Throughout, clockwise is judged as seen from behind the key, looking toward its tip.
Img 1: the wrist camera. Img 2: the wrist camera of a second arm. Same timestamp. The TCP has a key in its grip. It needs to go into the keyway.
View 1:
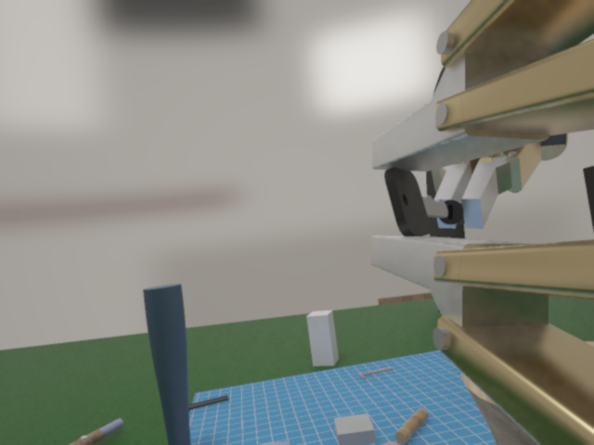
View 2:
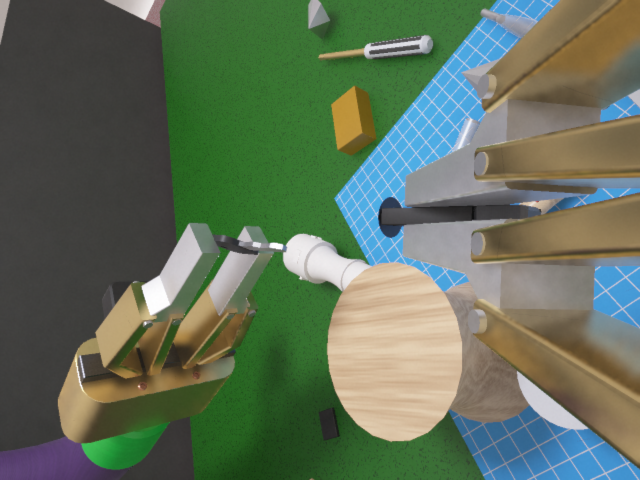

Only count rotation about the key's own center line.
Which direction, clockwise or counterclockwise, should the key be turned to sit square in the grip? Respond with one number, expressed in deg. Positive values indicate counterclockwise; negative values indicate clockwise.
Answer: -17

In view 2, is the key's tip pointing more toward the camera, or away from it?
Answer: Toward
